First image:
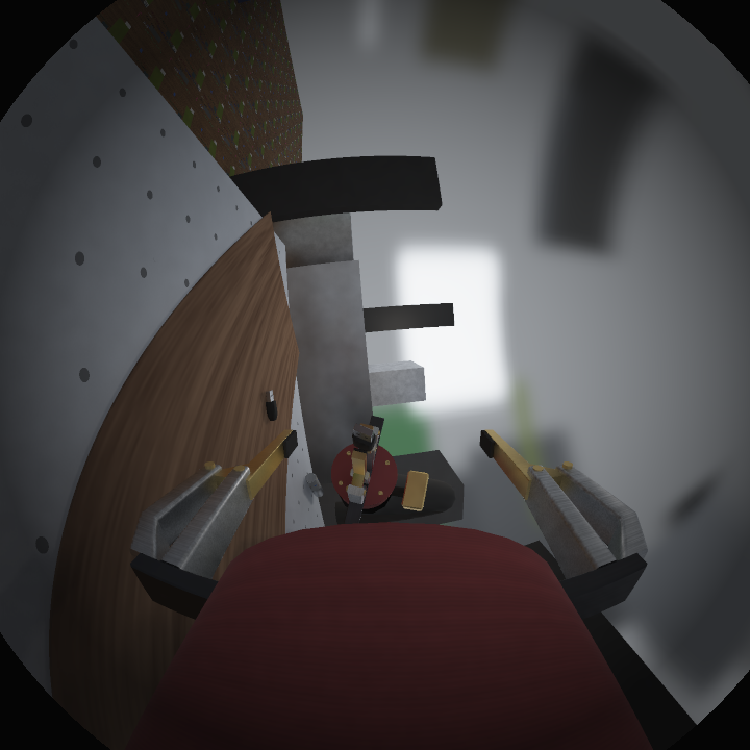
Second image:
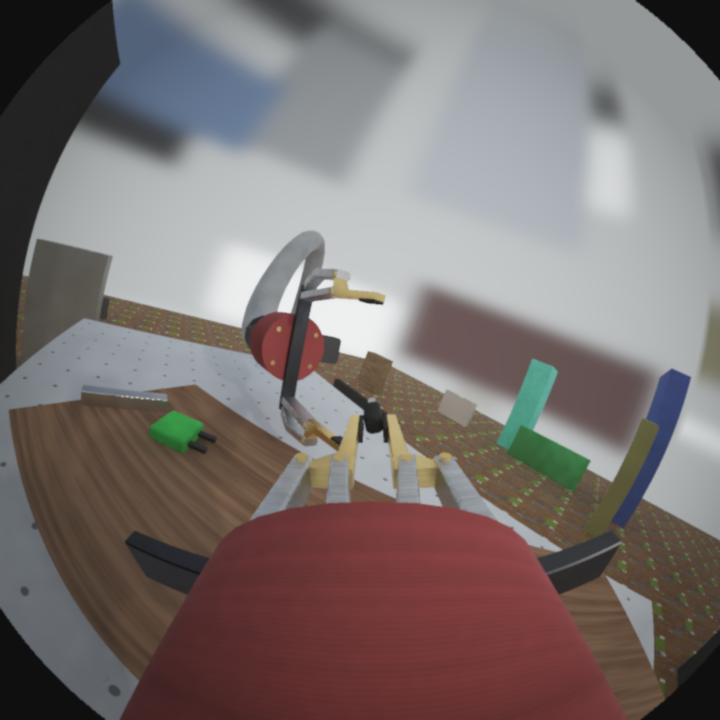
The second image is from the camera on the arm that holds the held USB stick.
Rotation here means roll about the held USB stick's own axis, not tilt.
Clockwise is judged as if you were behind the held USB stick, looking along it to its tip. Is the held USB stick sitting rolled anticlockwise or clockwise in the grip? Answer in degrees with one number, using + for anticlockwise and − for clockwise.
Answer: 10

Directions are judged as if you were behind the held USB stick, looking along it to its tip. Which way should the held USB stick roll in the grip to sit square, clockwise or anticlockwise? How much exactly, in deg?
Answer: clockwise, 10°

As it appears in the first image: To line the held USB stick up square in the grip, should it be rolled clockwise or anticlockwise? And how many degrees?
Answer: anticlockwise, 10°

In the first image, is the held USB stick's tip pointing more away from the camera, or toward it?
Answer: toward
